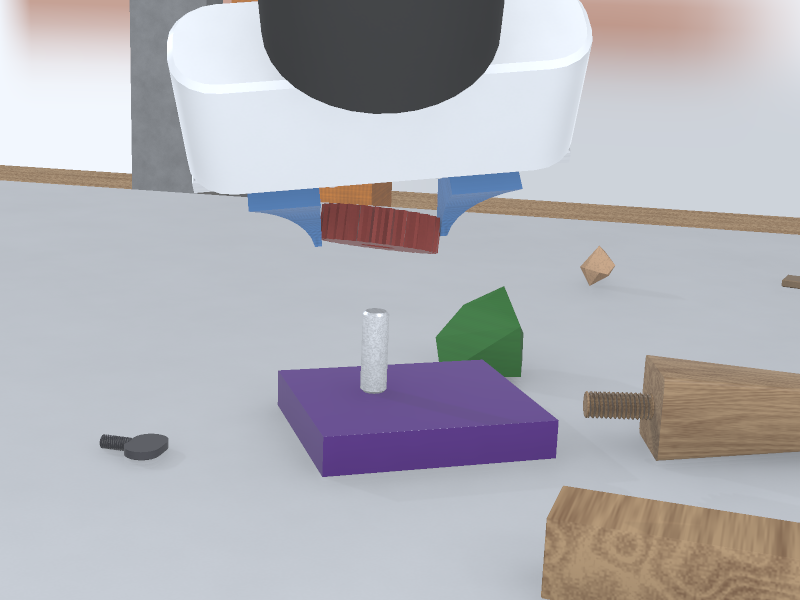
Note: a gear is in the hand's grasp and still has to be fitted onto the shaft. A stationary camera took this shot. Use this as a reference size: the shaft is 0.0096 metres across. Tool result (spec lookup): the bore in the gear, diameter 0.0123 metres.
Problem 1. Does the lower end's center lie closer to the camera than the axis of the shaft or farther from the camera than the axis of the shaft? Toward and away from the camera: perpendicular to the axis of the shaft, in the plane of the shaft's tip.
farther

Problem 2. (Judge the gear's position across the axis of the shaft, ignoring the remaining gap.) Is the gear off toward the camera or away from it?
away

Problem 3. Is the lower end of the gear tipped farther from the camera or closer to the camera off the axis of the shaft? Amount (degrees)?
closer, 14 degrees

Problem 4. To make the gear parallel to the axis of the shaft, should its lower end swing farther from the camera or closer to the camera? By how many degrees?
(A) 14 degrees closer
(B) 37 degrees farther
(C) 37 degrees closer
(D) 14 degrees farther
D

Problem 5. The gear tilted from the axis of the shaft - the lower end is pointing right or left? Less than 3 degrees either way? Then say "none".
left

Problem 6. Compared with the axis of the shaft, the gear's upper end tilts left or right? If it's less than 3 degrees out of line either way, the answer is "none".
right
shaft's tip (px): (376, 310)
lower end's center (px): (377, 246)
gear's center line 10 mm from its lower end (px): (381, 218)
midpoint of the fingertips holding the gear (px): (380, 231)
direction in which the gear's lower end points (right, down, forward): [-0.12, 0.99, -0.01]
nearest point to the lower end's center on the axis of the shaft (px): (378, 248)
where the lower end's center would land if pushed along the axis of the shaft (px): (375, 307)
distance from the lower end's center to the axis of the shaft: 0.005 m
